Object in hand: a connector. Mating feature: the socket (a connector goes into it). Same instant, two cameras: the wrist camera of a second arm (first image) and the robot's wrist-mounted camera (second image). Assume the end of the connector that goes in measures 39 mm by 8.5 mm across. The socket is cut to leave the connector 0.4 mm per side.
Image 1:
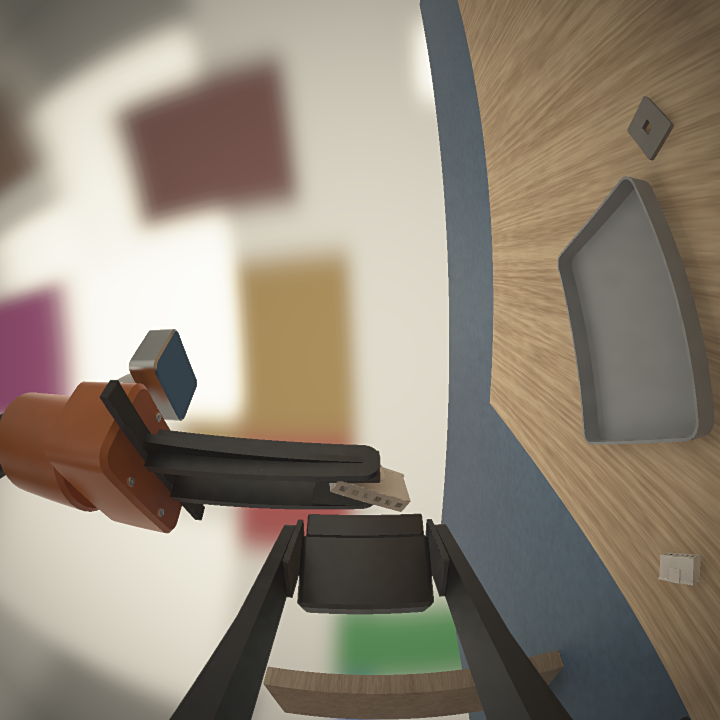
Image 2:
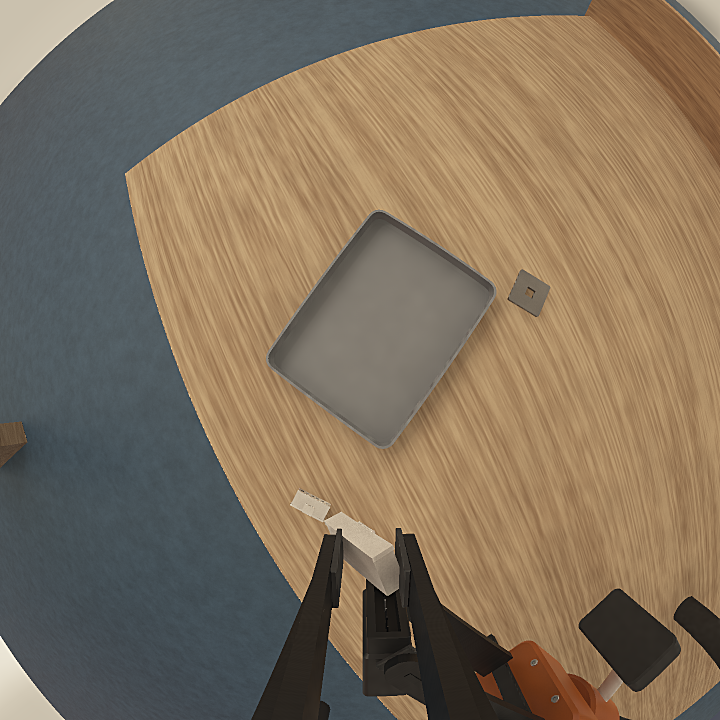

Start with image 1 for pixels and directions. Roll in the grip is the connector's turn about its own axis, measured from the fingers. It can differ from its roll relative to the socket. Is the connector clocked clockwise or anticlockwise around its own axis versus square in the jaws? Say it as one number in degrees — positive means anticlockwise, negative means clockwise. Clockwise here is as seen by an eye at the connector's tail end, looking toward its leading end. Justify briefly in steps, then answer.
Across its leading end, its midline runs from (334, 486) to (406, 507)
Square in the fingers, that would run from (330, 501) to (412, 492)
So it's rolled about 31° anticlockwise
Answer: +31
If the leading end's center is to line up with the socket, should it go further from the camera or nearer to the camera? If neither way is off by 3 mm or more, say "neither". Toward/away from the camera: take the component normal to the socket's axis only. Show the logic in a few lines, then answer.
Image 1: leading end at (371, 497), socket at (364, 521)
Image 2: leading end at (370, 570), socket at (385, 601)
Let g be the gap along the axis, d the offset away from image 1's camera, and s the offset to the right in image 1
s ≈ 3.3 mm
In image 1 it looks 11.5 mm out along the axis: 0.93 g - 0.38 d = 11.5
In image 2 it looks -6.9 mm across the axis (right is positive): -1.0 d - 0.05 s = -6.9
Solving: g = 15.1 mm, d = 6.7 mm
Answer: nearer
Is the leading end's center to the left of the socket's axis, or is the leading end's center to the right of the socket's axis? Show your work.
Leading end at (371, 497), socket at (364, 521)
Gap along the axis ≈ 15.1 mm
Pushed straight in, it lands at (372, 527)
Its miss has a component of 7.6 px to the right
Scale that way ≈ 2.31 px/mm
Offset = 7.6 / 2.31 = 3.3 mm
Answer: right
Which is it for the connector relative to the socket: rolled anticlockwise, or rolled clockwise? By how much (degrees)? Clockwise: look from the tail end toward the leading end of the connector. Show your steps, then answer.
Across its leading end, its midline runs from (334, 486) to (406, 507)
Matched to the socket, that would run from (329, 501) to (412, 493)
So it's rolled about 30° anticlockwise
Answer: 30 degrees anticlockwise
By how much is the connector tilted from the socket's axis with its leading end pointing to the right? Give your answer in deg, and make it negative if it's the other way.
+7
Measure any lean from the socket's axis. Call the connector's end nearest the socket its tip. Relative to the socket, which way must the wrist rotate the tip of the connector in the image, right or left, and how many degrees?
Left, 7 degrees
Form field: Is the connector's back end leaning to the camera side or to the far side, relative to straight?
The back end leans 17° to the far side.
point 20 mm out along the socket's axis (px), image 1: (364, 482)
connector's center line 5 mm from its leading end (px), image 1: (370, 490)
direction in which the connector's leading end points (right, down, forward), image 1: [0.11, 0.40, -0.91]
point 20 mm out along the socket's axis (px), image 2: (386, 564)
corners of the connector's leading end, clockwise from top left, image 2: (340, 556), (356, 547), (405, 584), (387, 596)
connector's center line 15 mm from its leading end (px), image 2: (358, 543)
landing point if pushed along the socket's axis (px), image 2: (369, 597)
